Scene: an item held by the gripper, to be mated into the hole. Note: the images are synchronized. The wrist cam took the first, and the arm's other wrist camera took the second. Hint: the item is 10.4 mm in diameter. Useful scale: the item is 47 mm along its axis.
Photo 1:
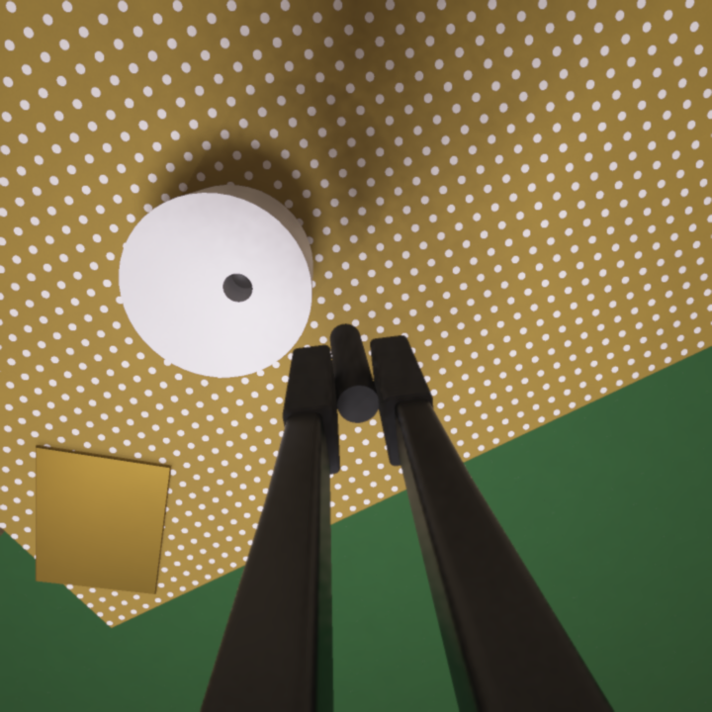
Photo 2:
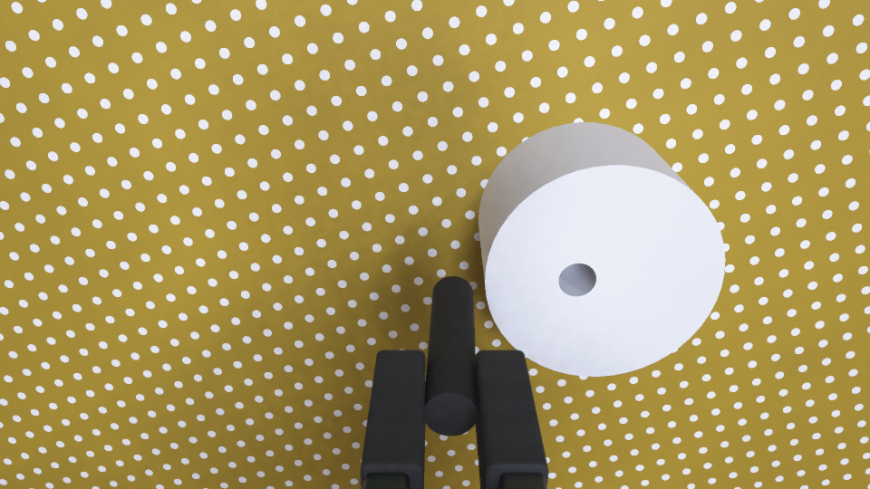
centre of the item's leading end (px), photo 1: (345, 338)
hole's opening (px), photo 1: (237, 287)
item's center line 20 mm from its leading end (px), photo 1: (349, 361)
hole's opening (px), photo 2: (577, 280)
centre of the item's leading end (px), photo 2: (453, 294)
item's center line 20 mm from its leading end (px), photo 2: (452, 337)
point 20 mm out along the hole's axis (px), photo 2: (590, 313)
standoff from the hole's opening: 34 mm
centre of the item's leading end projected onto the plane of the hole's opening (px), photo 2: (452, 239)
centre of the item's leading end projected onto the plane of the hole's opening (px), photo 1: (341, 308)

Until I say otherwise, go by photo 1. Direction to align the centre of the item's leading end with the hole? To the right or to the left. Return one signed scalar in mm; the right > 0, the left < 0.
-41

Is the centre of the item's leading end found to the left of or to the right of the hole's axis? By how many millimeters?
41 mm right

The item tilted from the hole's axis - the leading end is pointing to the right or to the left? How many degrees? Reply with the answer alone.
1.0° left

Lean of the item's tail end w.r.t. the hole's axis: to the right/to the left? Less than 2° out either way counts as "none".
none

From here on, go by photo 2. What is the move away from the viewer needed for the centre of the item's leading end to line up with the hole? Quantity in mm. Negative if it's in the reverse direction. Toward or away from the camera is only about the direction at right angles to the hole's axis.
22

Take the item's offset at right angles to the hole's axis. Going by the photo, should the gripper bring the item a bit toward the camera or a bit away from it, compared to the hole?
A bit away from the camera, 22 mm.
